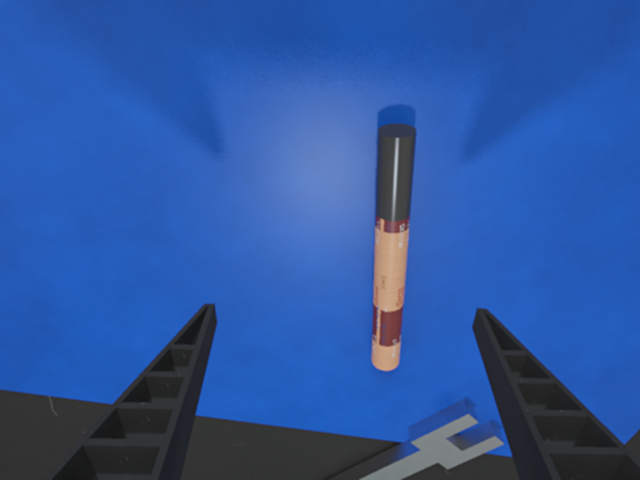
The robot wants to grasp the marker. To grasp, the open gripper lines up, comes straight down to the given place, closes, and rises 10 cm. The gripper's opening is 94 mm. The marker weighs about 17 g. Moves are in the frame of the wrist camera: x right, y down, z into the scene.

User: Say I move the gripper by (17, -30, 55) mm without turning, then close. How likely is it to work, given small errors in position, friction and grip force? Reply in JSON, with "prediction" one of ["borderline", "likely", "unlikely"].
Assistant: {"prediction": "borderline"}

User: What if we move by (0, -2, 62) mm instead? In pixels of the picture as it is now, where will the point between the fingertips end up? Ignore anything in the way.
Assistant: (338, 290)

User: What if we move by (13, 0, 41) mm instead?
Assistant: (369, 301)

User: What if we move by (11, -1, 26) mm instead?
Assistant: (367, 303)

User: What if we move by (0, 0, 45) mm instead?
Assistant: (340, 299)

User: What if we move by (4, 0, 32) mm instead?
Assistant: (350, 303)

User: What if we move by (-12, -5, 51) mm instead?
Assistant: (313, 287)

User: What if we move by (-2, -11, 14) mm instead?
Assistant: (337, 280)
